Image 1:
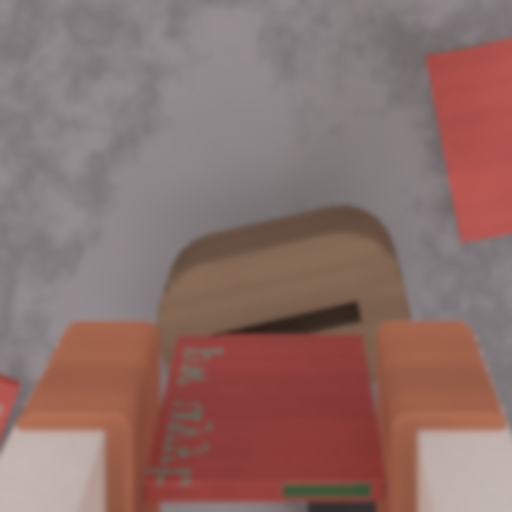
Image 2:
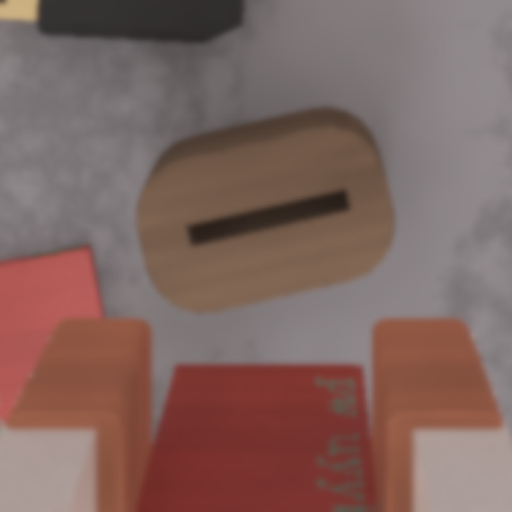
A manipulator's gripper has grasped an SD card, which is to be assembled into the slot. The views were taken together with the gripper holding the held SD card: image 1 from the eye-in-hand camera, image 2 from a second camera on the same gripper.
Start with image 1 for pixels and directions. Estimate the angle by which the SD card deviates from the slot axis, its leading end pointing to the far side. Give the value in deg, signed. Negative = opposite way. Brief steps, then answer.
Leading end at (270, 341)
30 mm back along its center line: (265, 480)
If it were straight, that would be at (261, 479)
The difference has a component of 1.4 px to the far side
At about 9.96 px/mm, that's 1.4 / 9.96 = 0.1 mm
Its tail end leans asin(0.1 / 30) = 0° that way
=> 0
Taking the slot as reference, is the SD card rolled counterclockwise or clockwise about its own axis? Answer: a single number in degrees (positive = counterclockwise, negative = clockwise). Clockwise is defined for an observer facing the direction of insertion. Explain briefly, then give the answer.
Across its leading end, its midline runs from (177, 342) to (362, 341)
Matched to the slot, that would run from (180, 363) to (360, 320)
So it's rolled about 13° clockwise
=> -13
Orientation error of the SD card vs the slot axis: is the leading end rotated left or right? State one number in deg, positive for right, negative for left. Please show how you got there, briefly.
Leading end at (270, 341)
30 mm back along its center line: (265, 480)
If it were straight, that would be at (261, 479)
The difference has a component of 4.4 px right
At about 9.96 px/mm, that's 4.4 / 9.96 = 0.4 mm
Its tail end leans asin(0.4 / 30) = 1° that way, so its leading end points left
=> -1
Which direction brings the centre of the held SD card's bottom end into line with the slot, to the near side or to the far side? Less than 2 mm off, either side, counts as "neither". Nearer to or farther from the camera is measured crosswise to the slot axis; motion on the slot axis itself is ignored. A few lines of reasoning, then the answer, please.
Image 1: leading end at (270, 341), slot at (281, 329)
Image 2: leading end at (269, 371), slot at (268, 217)
Let g be the gap along the axis, d the offset away from image 1's camera, and s the offset to the right in image 1
s ≈ -1.4 mm
In image 1 it looks 1.5 mm out along the axis: 0.41 g + 0.91 d + 0.01 s = 1.5
In image 2 it looks 18.5 mm out along the axis: 0.32 g - 0.95 d + 0.02 s = 18.5
Solving: g = 26.9 mm, d = -10.4 mm
=> far side
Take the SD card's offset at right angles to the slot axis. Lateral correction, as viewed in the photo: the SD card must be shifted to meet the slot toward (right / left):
Right
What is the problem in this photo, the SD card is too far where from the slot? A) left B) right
A
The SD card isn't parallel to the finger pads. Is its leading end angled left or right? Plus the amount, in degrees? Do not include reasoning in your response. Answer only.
1° left
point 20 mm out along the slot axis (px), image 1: (278, 394)
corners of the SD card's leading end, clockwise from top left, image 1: (177, 334), (362, 333), (362, 349), (177, 350)
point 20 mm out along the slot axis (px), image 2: (264, 268)
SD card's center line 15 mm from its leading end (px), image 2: (264, 435)
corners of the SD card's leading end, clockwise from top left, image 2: (175, 362), (363, 363), (363, 380), (175, 378)
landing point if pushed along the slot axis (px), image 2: (273, 285)
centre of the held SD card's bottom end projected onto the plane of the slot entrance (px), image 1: (275, 262)
